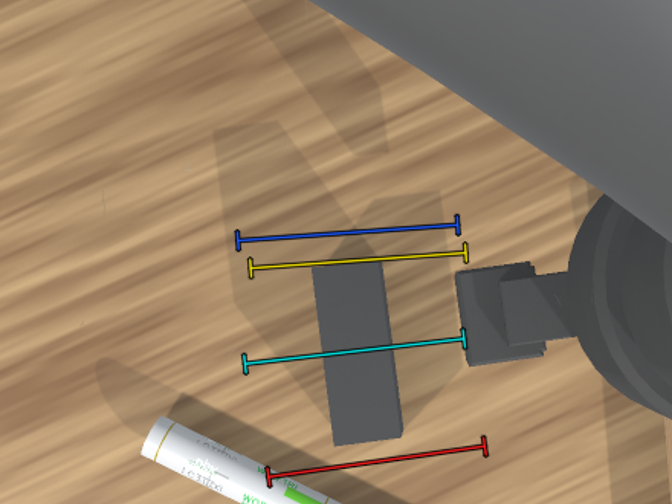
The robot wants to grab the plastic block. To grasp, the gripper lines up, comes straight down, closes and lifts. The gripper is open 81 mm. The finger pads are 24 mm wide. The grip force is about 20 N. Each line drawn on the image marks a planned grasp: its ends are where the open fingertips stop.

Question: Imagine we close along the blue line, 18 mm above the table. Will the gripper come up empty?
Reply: Yes.
